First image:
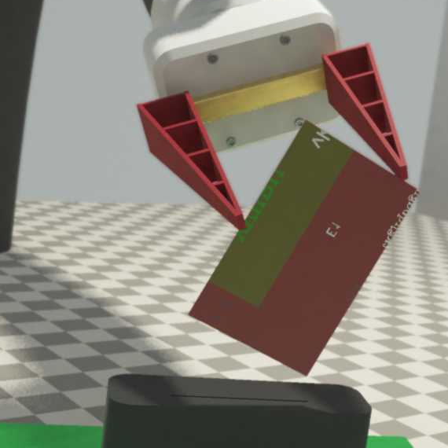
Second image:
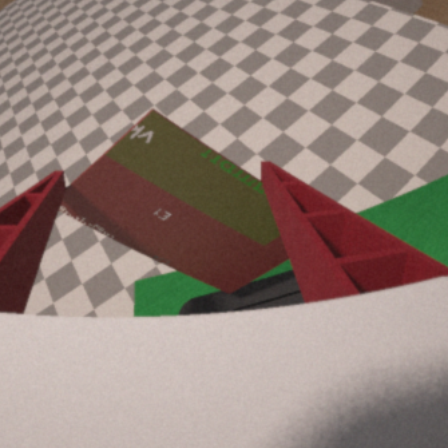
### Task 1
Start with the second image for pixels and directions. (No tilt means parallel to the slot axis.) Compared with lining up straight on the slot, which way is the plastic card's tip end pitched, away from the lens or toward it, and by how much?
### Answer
Toward the lens, 9°
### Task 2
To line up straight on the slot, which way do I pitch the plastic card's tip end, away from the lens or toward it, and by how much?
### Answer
Away from the lens, 9°
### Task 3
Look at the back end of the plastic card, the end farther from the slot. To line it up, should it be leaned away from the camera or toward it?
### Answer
Toward it
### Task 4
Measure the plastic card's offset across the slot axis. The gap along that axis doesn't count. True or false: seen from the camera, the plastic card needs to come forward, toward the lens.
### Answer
True
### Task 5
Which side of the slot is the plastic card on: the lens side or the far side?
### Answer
the far side
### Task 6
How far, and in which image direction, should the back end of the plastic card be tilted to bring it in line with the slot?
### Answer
22° to the right
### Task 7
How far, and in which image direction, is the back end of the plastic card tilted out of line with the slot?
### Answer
22° to the left
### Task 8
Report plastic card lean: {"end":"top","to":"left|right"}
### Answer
{"end":"top","to":"left"}
